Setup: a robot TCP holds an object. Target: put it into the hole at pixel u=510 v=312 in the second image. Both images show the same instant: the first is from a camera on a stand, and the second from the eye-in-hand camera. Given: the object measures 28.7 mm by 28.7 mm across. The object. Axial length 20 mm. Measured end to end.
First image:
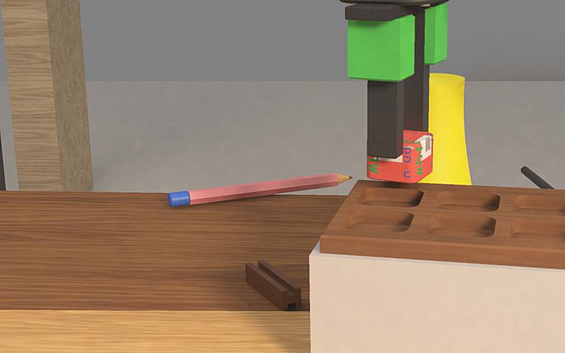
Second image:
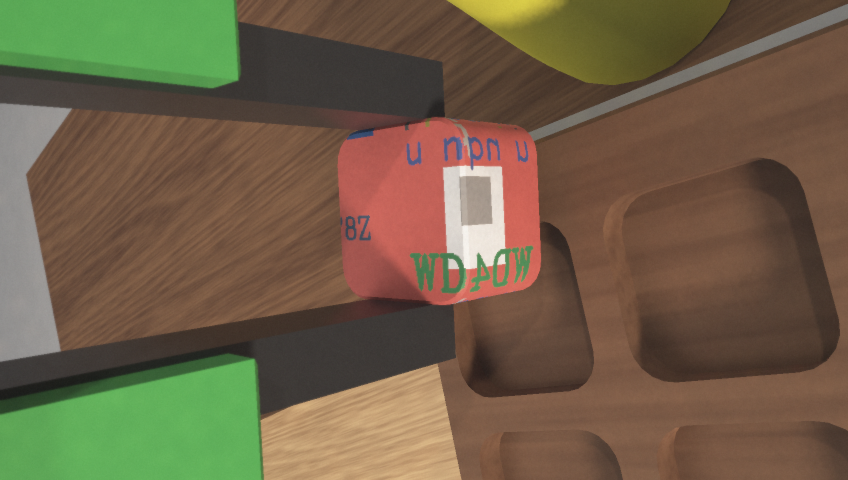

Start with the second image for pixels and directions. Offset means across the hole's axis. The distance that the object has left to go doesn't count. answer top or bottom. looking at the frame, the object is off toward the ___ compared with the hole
top
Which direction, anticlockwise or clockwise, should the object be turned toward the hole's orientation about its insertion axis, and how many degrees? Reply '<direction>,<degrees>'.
anticlockwise,12
